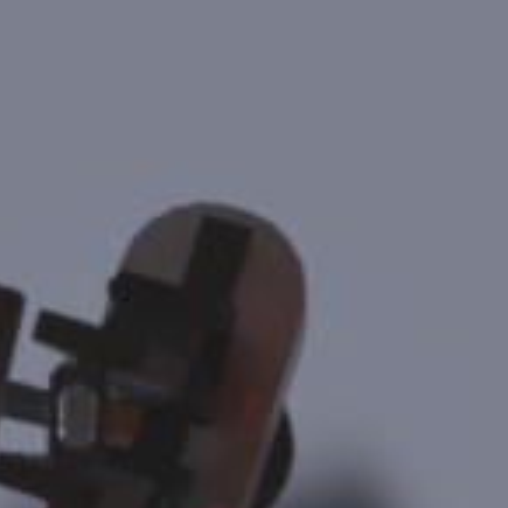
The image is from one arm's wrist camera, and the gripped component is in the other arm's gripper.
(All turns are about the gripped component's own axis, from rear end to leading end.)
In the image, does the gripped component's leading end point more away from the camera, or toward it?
Toward
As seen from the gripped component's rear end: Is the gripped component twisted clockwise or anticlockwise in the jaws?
Clockwise
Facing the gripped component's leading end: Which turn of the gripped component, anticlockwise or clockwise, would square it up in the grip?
Clockwise
